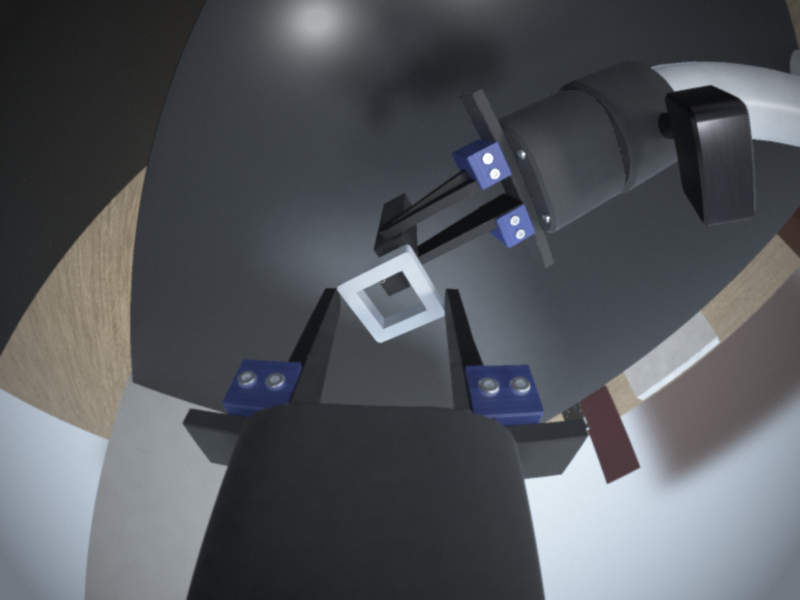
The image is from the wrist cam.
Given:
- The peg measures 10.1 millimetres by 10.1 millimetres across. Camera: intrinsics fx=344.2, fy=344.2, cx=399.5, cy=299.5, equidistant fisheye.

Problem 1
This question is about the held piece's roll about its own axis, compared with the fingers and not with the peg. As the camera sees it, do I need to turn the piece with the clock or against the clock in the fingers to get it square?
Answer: with
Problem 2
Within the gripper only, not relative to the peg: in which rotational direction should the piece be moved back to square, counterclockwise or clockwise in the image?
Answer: Clockwise
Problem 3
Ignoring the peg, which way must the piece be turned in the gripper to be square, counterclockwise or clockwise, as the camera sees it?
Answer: It must be turned clockwise in the gripper.
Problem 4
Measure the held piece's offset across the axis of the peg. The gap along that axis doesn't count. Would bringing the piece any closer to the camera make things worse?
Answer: No
